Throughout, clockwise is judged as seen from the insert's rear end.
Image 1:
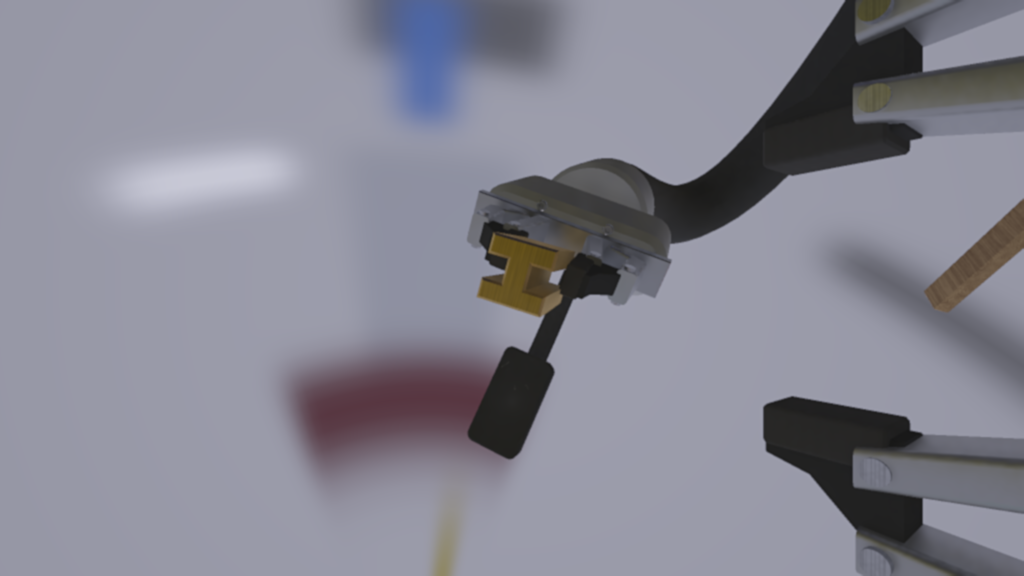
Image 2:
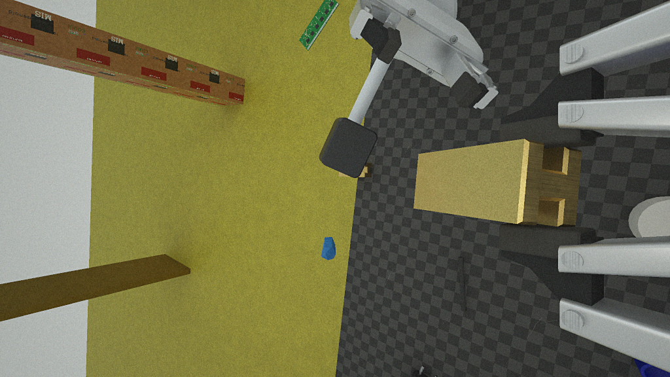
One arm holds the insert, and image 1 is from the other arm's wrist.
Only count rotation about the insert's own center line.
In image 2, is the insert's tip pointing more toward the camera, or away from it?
Away
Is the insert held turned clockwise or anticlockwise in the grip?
Clockwise
